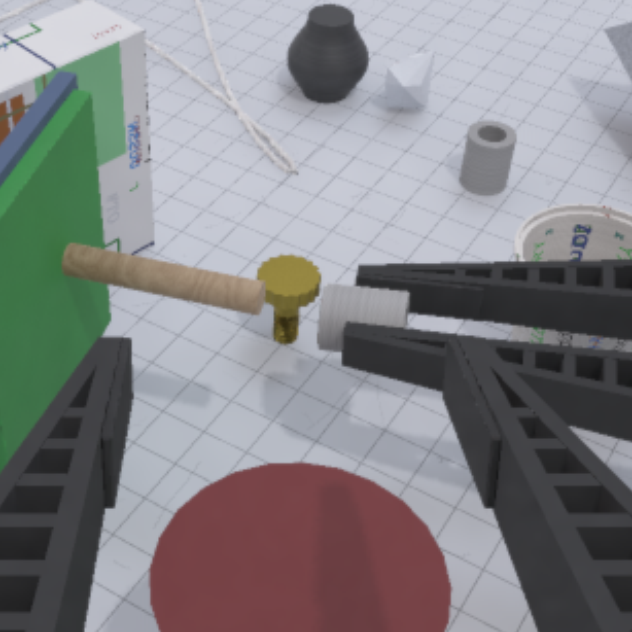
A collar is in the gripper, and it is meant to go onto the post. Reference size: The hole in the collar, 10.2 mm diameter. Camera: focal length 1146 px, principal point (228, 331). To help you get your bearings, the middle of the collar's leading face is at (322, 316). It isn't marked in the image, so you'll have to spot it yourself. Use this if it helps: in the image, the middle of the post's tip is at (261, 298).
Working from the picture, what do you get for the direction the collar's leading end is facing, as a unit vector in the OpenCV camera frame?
[-0.97, -0.12, 0.20]

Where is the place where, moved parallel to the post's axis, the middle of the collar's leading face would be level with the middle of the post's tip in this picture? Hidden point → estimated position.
(270, 305)

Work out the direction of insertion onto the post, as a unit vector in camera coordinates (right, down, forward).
[-0.96, -0.20, 0.21]

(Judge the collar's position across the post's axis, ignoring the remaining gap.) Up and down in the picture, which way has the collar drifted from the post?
Down

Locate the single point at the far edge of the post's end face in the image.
(264, 299)

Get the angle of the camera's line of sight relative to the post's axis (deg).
79.4°

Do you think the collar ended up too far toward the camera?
No

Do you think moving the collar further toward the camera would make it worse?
No

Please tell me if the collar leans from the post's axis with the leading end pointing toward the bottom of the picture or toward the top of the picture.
Down

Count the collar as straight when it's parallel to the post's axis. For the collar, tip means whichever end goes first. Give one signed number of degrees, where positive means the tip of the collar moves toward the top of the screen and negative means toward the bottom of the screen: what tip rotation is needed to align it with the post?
5.1

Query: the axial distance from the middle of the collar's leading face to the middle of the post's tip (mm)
13.8 mm

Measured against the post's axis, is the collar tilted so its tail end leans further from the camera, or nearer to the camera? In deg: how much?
Further, 0.6°

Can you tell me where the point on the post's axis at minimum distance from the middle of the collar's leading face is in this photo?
(316, 310)
